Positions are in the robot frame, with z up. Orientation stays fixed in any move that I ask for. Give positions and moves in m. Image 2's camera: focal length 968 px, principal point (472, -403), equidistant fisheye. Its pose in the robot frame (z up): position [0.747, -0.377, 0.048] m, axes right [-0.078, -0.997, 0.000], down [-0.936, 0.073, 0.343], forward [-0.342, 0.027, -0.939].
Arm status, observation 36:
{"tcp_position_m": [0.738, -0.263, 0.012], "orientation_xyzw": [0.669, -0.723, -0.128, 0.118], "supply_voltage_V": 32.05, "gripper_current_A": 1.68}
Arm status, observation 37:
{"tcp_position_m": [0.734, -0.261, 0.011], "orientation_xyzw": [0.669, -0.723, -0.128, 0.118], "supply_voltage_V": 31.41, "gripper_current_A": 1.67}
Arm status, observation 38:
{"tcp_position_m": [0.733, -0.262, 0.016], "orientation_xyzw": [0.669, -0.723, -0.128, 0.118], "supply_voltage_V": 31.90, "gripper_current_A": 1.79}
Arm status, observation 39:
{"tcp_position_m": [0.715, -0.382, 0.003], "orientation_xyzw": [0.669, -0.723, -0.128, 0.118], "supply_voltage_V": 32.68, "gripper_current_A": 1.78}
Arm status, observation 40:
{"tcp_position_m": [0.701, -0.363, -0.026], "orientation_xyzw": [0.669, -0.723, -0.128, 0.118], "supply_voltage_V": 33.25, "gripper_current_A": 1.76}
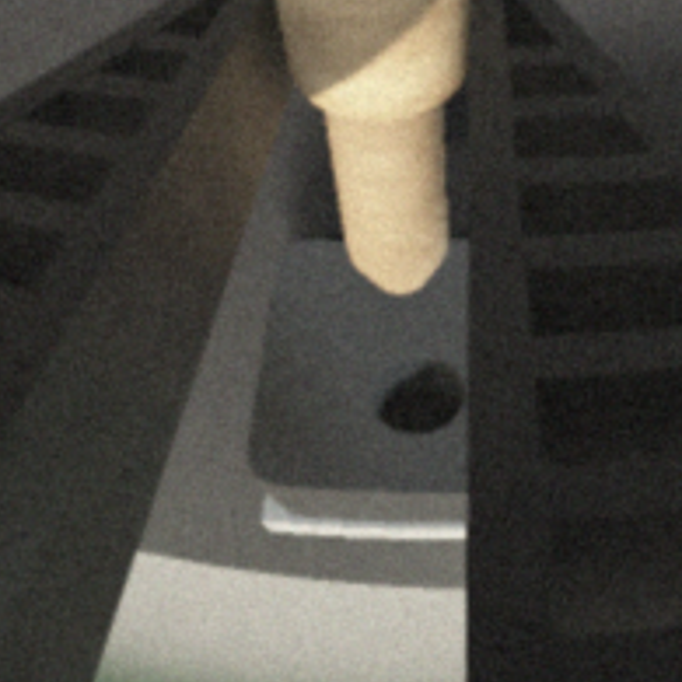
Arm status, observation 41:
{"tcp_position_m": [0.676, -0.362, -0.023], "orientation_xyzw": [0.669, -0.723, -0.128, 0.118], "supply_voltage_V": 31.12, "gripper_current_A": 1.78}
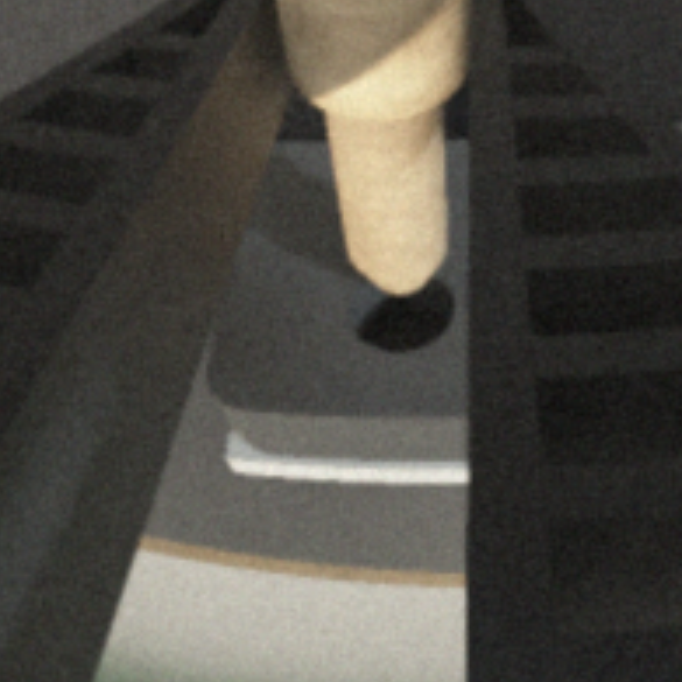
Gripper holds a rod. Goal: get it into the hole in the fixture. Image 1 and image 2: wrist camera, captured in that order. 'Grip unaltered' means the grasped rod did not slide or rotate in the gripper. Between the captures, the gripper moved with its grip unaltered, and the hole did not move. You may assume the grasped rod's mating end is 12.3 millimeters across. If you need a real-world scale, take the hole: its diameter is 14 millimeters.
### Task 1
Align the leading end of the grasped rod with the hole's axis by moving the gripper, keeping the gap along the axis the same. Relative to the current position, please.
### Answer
[0.000, 0.000, 0.005]

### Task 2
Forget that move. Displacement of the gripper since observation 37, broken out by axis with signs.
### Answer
[-0.058, -0.101, -0.034]

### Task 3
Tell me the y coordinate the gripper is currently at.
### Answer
-0.362 m
